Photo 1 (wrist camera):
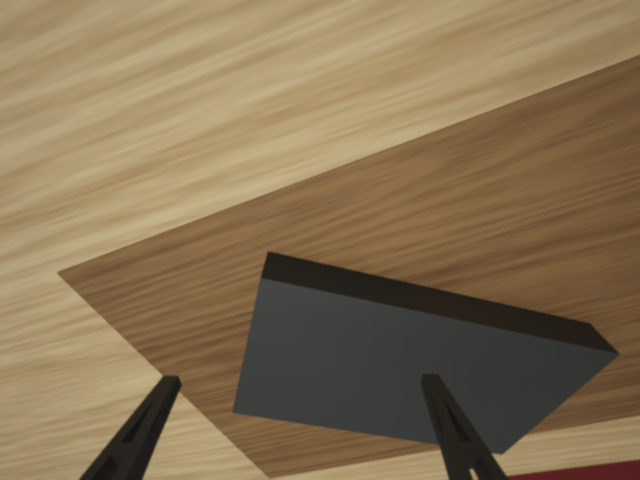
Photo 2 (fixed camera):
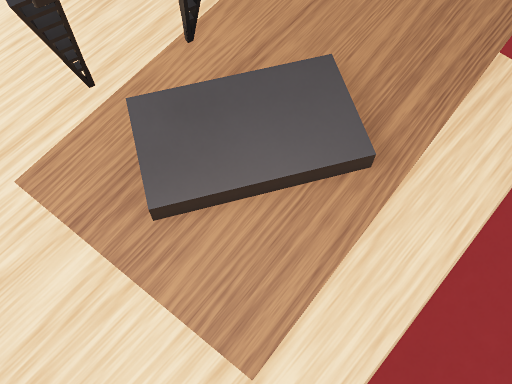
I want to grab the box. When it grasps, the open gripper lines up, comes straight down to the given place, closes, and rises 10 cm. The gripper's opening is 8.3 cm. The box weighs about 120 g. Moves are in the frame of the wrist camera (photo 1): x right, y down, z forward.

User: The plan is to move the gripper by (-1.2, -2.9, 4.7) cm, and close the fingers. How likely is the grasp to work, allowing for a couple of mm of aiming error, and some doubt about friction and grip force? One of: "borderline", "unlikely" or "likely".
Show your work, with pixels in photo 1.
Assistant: Open fingertips: (199, 278) and (366, 276)
Their height above the table: 1.2 cm
Way in: clear.
The fingers overlap it by 1.1 cm from their tips.
They meet a corner or a slope.
That's too steep for friction to hold.
Answer: unlikely
